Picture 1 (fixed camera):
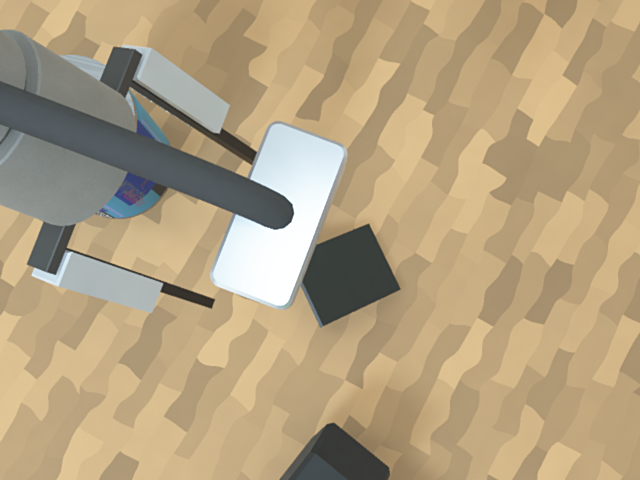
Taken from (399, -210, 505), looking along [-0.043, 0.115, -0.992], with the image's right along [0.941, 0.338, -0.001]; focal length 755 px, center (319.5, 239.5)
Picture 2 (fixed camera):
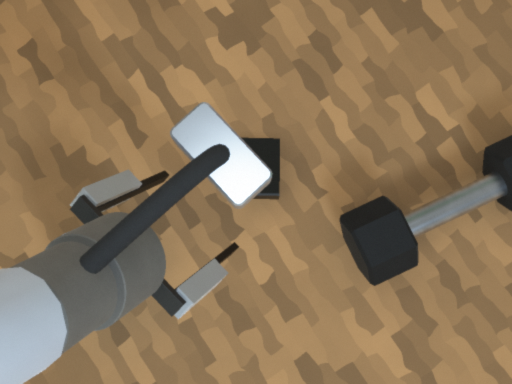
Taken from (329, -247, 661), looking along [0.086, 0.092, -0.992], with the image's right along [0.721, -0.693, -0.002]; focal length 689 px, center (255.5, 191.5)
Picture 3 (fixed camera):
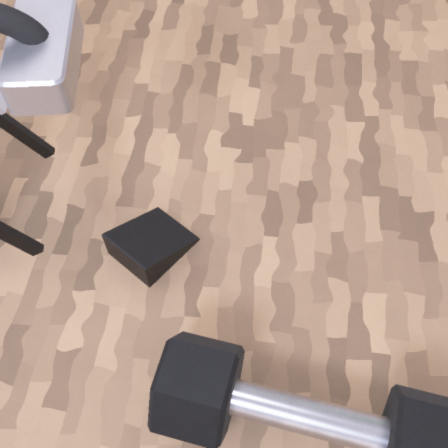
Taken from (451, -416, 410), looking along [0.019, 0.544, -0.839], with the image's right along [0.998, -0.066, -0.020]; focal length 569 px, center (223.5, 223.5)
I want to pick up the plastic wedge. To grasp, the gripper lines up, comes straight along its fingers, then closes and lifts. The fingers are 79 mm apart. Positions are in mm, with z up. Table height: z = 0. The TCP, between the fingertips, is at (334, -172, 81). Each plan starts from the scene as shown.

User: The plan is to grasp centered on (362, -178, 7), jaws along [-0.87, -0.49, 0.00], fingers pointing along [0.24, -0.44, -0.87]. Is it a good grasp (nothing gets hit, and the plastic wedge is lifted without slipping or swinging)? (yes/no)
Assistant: no

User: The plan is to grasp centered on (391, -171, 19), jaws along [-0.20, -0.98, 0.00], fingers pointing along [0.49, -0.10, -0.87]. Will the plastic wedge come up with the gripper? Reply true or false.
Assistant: false
